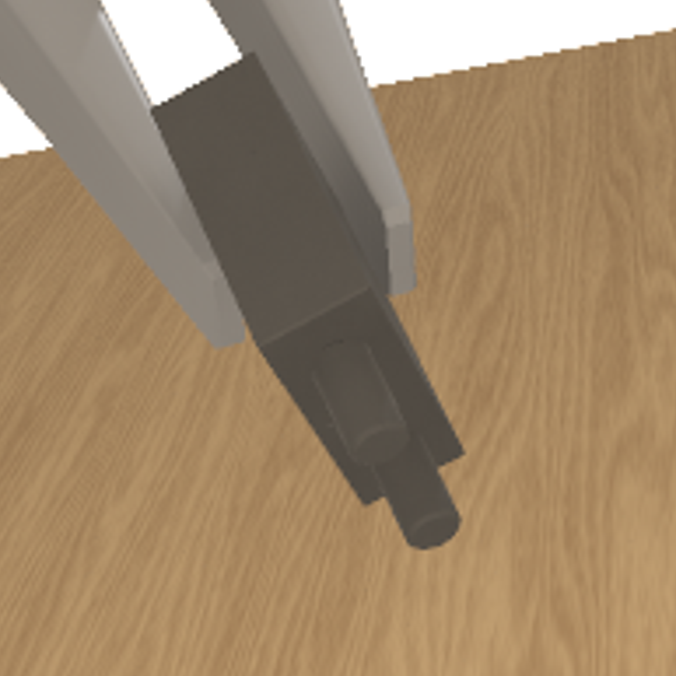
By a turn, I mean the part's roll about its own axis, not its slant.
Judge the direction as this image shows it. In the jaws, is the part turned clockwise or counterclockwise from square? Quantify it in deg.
counterclockwise, 19°
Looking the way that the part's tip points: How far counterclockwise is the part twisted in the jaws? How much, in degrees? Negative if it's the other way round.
-19
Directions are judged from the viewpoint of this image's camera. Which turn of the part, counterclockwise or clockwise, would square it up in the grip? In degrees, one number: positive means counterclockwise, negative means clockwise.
-19
